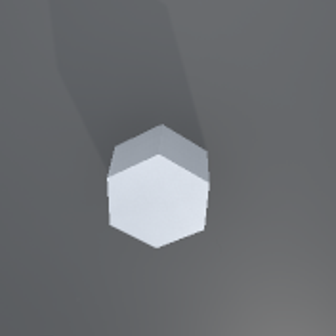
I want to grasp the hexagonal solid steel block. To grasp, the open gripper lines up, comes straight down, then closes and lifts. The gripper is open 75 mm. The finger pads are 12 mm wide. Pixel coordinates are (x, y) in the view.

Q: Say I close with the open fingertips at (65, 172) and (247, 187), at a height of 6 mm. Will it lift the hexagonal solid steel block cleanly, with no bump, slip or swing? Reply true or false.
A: true
